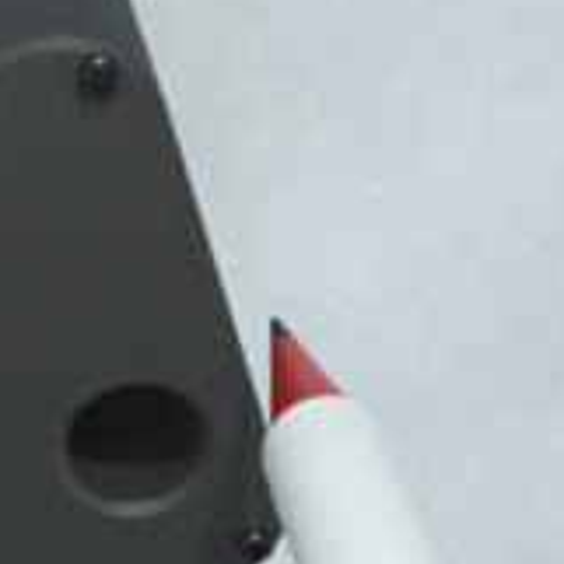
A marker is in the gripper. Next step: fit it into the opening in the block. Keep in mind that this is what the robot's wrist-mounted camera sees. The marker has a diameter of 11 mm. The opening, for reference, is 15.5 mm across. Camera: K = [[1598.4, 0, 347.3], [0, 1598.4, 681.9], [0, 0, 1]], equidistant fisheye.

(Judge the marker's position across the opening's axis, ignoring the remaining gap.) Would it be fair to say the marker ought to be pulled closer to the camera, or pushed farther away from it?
pushed
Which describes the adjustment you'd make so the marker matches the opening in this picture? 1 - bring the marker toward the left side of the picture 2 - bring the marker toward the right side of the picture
1
